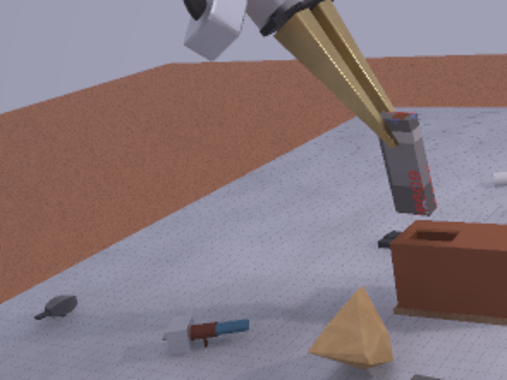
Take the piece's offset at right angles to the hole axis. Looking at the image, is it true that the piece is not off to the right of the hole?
Yes
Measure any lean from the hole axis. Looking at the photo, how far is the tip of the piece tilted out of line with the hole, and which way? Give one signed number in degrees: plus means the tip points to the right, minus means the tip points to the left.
5°
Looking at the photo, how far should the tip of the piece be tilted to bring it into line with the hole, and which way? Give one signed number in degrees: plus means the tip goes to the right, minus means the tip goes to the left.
-5°
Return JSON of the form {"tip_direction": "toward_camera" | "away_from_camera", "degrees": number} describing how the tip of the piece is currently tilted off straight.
{"tip_direction": "away_from_camera", "degrees": 9}
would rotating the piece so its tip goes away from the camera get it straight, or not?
no
